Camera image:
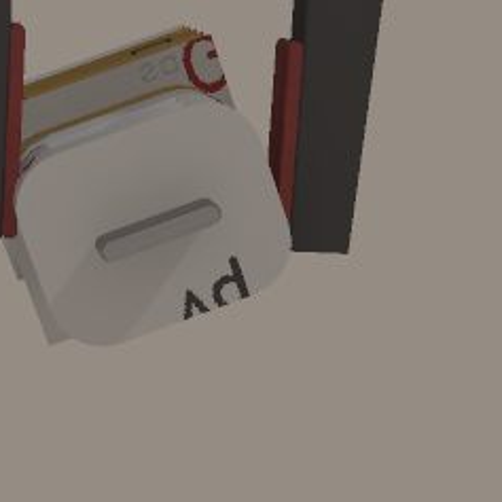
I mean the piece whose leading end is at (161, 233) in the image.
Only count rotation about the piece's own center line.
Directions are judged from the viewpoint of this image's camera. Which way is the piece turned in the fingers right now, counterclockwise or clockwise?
counterclockwise
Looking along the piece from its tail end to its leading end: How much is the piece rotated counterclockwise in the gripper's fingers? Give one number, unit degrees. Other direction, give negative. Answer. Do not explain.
-23
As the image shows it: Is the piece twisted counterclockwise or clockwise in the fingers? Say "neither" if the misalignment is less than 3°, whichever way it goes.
counterclockwise
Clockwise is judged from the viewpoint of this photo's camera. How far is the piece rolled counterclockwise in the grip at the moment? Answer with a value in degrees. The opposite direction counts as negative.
23
